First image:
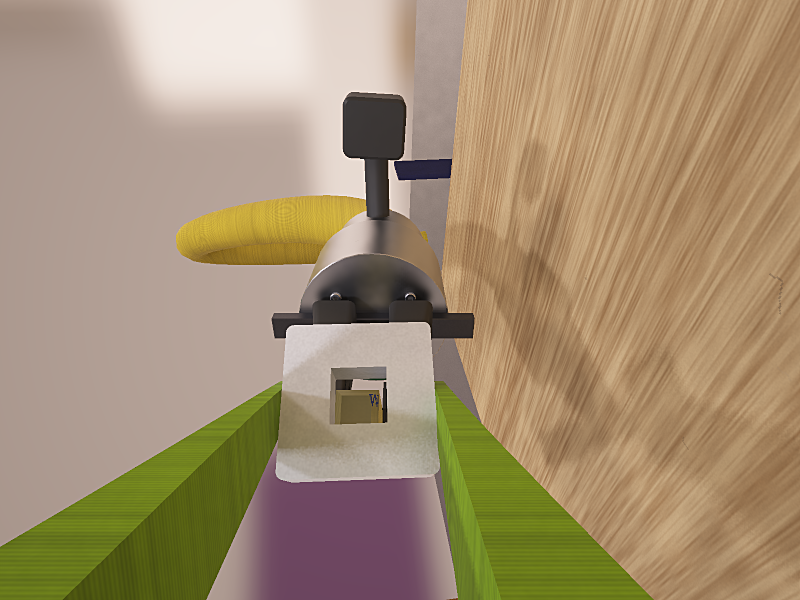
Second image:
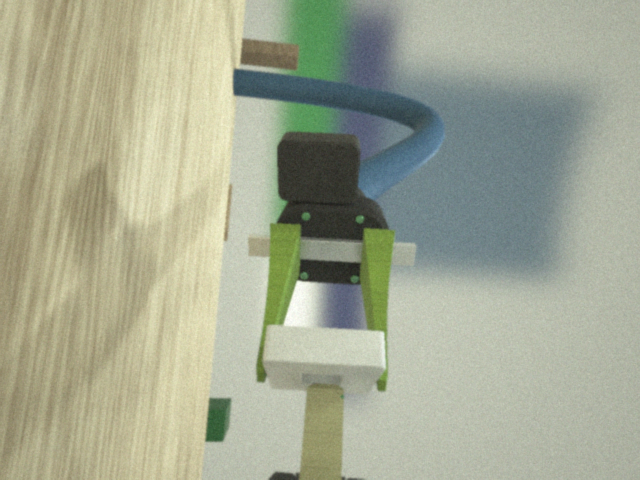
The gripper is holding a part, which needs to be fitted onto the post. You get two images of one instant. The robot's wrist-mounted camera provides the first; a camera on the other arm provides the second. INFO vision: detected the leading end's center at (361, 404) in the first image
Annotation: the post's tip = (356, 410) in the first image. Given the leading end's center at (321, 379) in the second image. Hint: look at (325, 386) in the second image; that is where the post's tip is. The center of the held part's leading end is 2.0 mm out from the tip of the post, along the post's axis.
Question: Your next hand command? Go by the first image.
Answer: Roll the part 2° clockwise, as seen from its back end. Shift the part 2 mm to the left and 1 mm toward the bottom of the picture. Then push it straight on.

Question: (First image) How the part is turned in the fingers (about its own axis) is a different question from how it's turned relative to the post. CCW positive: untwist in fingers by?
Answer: -2°

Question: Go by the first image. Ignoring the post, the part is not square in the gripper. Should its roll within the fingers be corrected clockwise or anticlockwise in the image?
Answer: Clockwise
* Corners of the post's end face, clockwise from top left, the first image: (341, 395), (371, 395), (370, 426), (340, 426)
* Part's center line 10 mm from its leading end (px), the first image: (358, 396)
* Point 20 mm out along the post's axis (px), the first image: (348, 393)
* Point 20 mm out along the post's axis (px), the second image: (328, 332)
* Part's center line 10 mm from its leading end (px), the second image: (322, 351)
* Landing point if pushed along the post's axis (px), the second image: (321, 385)
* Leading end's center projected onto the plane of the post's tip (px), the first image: (361, 405)

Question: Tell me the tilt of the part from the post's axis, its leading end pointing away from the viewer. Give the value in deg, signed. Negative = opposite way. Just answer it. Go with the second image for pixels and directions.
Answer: 0
